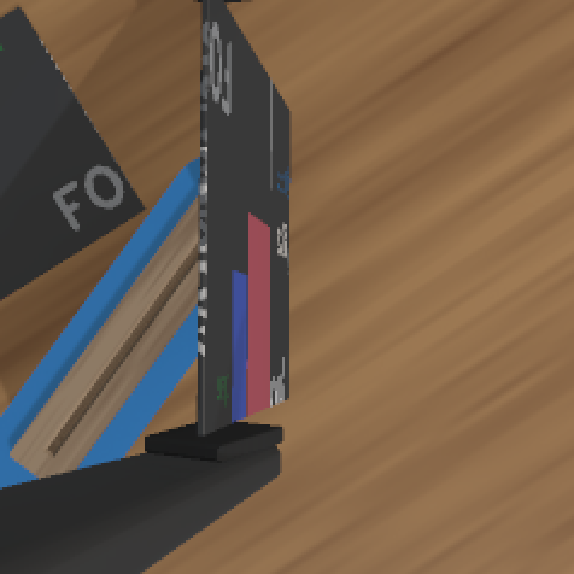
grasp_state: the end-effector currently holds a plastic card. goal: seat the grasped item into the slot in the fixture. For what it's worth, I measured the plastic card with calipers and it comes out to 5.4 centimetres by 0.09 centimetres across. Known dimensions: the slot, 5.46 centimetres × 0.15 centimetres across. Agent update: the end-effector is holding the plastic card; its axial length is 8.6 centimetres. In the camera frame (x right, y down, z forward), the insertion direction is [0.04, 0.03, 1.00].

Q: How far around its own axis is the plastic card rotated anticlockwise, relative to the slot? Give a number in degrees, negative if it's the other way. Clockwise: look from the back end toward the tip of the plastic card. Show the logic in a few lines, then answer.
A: Across its tip, its midline runs from (287, 390) to (287, 118)
Matched to the slot, that would run from (207, 363) to (368, 142)
So it's rolled about 36° anticlockwise
Answer: 36

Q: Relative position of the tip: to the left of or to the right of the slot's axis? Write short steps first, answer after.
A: Tip at (287, 253), slot at (134, 335)
Gap along the axis ≈ 2.1 mm
Pushed straight in, it lands at (287, 252)
Its miss has a component of 153.2 px to the right
Scale that way ≈ 5.26 px/mm
Offset = 153.2 / 5.26 = 29.1 mm
Answer: Right

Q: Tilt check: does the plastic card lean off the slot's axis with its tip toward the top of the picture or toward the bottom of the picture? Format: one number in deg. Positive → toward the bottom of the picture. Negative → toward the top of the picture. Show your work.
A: Tip at (287, 253)
50 mm back along its center line: (248, 229)
If it were straight, that would be at (290, 253)
The difference has a component of 24.6 px toward the top of the picture
At about 6.84 px/mm, that's 24.6 / 6.84 = 3.6 mm
Its back end leans asin(3.6 / 50) = 4° that way, so its tip points toward the bottom of the picture
Answer: 4

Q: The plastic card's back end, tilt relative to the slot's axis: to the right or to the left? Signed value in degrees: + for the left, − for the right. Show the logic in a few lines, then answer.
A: Tip at (287, 253)
50 mm back along its center line: (248, 229)
If it were straight, that would be at (290, 253)
The difference has a component of 41.9 px to the left
At about 6.84 px/mm, that's 41.9 / 6.84 = 6.1 mm
Its back end leans asin(6.1 / 50) = 7° that way, so its tip points to the right
Answer: 7

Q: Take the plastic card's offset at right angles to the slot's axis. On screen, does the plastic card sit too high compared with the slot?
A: Yes

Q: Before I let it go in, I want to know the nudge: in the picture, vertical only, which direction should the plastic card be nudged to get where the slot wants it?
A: Down

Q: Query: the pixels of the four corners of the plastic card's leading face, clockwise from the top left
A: (285, 118), (290, 118), (289, 390), (284, 390)

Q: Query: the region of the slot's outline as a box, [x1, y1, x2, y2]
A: [48, 221, 219, 450]

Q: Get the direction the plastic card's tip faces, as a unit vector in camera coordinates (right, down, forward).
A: [0.16, 0.10, 0.98]

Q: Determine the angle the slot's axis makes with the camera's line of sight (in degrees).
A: 8

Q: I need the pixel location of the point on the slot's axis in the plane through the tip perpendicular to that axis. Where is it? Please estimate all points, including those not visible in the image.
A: (132, 336)
